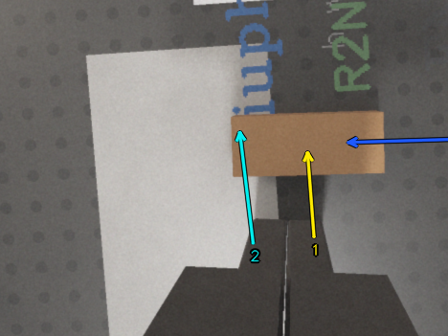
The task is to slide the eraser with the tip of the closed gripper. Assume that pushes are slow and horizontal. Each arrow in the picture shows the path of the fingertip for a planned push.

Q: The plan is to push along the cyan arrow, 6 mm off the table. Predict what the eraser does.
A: It slides, and turns clockwise by about 35° (seen from above).
